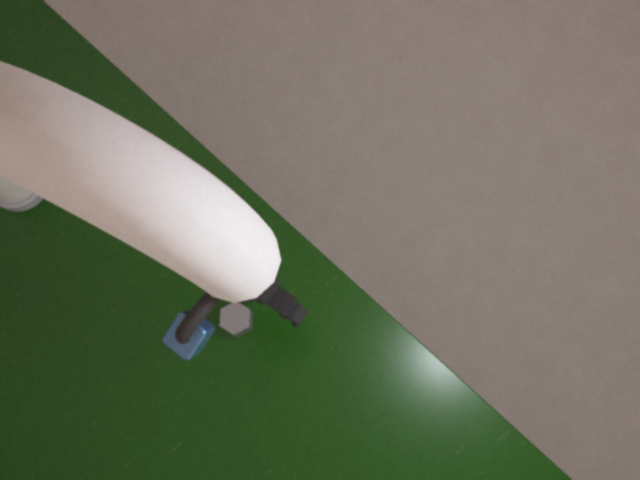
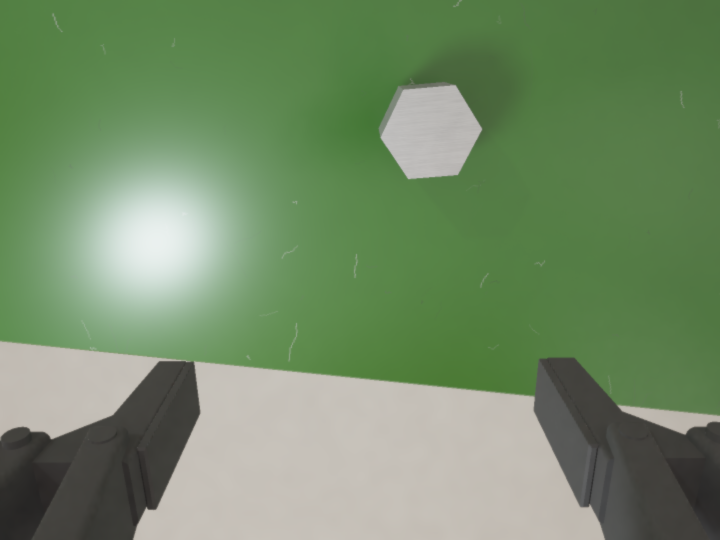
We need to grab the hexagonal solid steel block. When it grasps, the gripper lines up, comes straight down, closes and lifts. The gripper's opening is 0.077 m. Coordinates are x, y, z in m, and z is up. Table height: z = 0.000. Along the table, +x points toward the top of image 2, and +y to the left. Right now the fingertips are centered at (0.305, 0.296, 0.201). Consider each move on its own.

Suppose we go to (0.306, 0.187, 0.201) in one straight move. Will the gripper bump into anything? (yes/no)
no

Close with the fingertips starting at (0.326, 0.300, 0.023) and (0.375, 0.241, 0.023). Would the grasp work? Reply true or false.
true

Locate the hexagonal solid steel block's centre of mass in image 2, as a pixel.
(427, 128)

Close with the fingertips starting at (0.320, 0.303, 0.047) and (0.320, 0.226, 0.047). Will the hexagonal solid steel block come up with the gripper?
No

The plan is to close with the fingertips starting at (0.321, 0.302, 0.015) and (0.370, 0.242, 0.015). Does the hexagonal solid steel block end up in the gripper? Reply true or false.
true

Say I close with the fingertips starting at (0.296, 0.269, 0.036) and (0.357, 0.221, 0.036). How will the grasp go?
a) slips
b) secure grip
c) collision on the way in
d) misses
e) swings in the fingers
a

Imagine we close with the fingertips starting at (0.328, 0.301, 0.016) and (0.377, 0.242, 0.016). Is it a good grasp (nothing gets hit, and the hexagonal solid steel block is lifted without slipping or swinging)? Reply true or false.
true

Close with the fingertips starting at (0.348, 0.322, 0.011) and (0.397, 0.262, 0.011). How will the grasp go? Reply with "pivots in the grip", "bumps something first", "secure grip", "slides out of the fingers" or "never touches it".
never touches it

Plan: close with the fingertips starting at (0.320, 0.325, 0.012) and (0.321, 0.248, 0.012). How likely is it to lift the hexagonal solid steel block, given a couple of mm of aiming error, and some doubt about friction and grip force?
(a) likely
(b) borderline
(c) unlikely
c

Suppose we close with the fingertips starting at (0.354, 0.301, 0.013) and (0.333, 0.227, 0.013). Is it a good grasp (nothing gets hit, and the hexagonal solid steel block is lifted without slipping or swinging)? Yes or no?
Yes

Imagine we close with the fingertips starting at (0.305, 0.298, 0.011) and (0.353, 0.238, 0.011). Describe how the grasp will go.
It's held firmly, and lifts cleanly.

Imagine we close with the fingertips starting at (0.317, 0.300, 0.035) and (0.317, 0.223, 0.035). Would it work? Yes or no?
No

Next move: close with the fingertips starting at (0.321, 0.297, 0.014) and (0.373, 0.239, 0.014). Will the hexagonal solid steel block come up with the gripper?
Yes.
